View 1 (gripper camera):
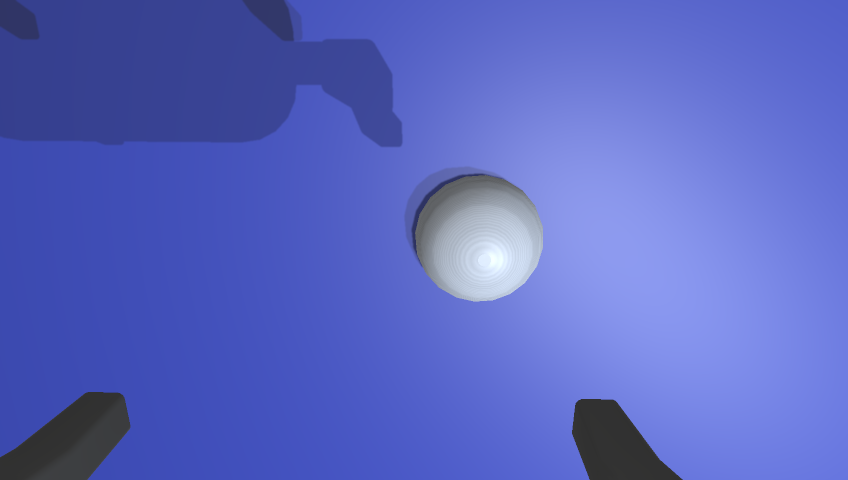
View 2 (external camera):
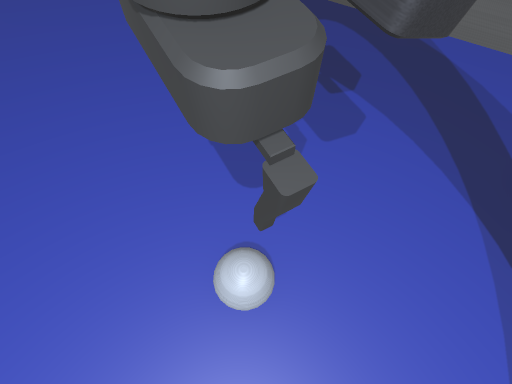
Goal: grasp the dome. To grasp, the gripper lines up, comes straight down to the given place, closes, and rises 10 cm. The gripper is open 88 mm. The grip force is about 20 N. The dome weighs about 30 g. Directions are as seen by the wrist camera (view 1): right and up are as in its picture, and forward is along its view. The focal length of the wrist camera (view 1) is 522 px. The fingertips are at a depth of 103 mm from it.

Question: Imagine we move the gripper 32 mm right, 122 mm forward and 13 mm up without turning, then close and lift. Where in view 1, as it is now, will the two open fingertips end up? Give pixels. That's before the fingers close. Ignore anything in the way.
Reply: (362, 289) and (566, 291)

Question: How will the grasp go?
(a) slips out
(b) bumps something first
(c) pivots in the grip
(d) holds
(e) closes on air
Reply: a

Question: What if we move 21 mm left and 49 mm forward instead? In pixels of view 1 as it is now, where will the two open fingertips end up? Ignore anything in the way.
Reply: (149, 357) and (451, 361)

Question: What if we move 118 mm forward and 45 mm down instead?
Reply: (285, 427) and (493, 430)

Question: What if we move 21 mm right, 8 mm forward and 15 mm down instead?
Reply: (245, 470) and (660, 477)
